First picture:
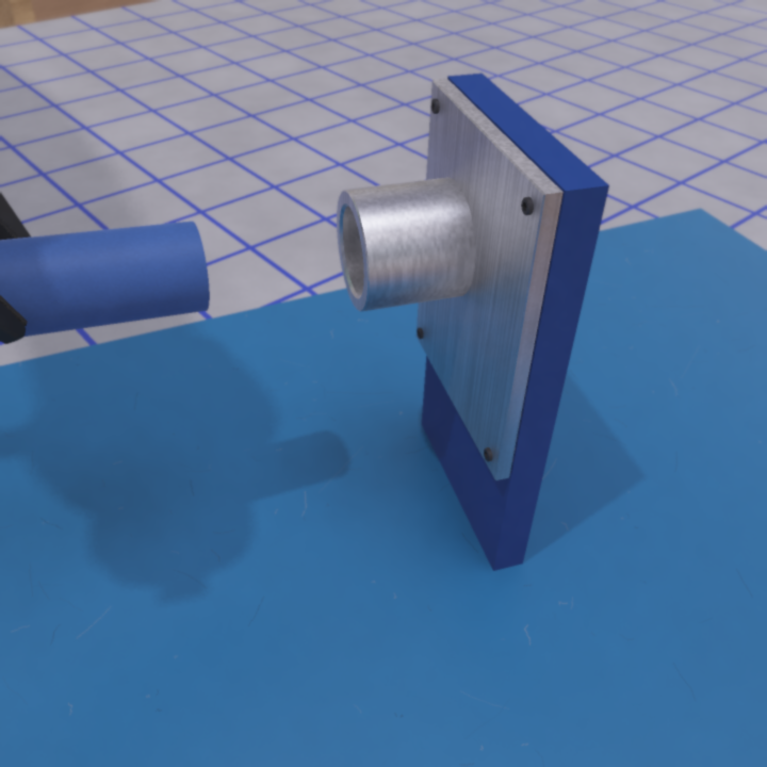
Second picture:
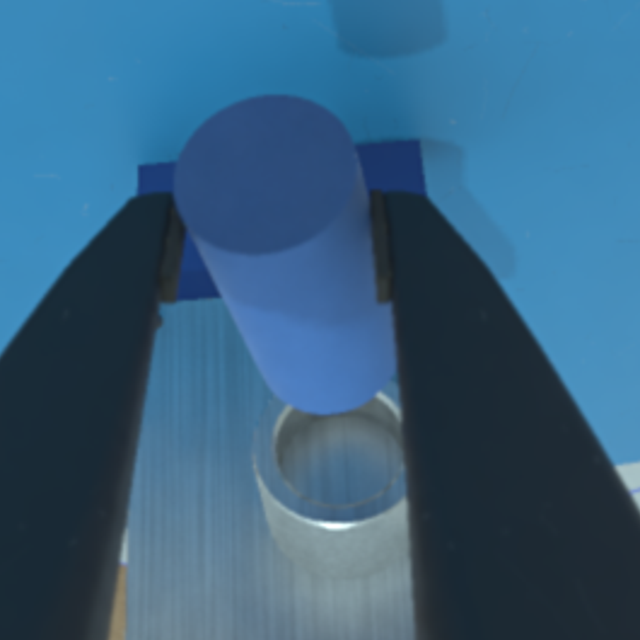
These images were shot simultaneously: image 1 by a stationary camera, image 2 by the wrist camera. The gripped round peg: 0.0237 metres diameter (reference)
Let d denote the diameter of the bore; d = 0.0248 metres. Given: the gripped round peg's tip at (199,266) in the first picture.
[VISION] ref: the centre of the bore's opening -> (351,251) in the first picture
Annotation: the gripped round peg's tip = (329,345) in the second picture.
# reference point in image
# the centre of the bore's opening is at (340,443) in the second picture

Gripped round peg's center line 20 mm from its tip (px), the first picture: (120,275)
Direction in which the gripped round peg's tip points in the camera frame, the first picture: [0.92, -0.18, 0.36]
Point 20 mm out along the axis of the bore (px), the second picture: (335,395)
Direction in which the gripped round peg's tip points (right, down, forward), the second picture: [0.26, 0.51, 0.82]
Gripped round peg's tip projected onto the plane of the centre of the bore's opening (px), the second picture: (340,452)
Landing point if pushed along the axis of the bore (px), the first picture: (351,245)
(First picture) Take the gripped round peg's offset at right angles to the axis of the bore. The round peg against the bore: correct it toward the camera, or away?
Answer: away
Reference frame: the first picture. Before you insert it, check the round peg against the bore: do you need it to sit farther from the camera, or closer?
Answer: Farther
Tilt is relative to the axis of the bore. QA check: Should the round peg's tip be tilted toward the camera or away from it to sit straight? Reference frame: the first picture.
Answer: The tip should be tilted 7° toward the camera.
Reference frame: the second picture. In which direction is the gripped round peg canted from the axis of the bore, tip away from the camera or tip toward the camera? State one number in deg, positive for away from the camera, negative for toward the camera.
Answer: 4
